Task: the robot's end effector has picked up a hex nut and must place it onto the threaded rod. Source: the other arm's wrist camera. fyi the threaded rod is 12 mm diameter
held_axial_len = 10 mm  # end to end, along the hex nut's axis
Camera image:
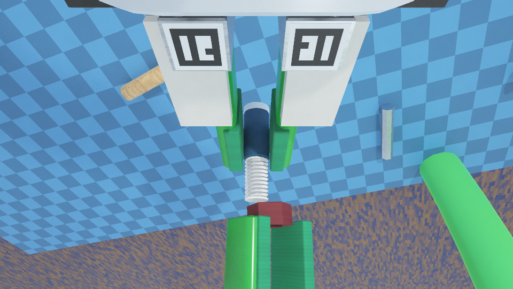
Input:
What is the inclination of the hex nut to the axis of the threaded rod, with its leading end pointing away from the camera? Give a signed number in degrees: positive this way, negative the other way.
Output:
-1
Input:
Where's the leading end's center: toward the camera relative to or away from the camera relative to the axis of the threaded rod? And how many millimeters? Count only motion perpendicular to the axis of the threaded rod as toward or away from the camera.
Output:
Unclear from this view: probably between 2.0 mm toward and 8.0 mm away. I'd look again from closer, or from another side.
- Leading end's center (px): [269, 205]
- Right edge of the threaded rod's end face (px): [268, 200]
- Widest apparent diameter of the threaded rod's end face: 24 px
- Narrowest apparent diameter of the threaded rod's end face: 5 px
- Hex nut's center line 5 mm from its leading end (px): [269, 215]
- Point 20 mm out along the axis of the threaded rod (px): [256, 243]
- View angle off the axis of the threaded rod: 79°
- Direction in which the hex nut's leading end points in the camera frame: [-0.04, -0.93, 0.37]
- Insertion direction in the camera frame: [0.00, -0.93, 0.38]
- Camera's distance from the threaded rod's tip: 14.3 cm
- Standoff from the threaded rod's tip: 1.4 mm
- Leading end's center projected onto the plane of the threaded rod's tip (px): [269, 202]
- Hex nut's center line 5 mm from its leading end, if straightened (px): [269, 215]
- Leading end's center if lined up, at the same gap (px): [256, 203]
